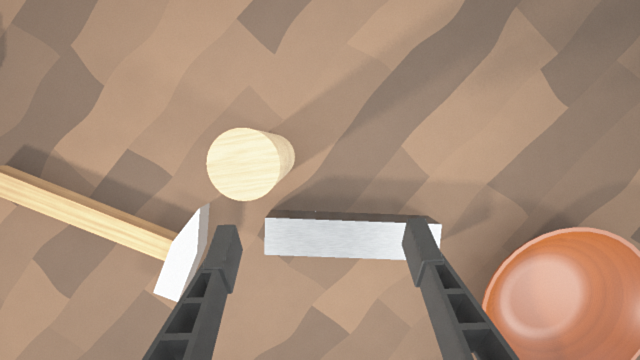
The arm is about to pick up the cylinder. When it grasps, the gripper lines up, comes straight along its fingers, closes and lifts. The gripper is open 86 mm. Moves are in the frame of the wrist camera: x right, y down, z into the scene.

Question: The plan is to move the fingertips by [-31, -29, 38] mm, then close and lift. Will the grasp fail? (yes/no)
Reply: no

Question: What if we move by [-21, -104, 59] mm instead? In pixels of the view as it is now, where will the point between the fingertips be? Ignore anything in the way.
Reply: [293, 77]

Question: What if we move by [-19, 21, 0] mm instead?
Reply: [285, 274]

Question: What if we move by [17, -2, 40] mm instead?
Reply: [347, 220]

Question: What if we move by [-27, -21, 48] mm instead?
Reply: [282, 191]
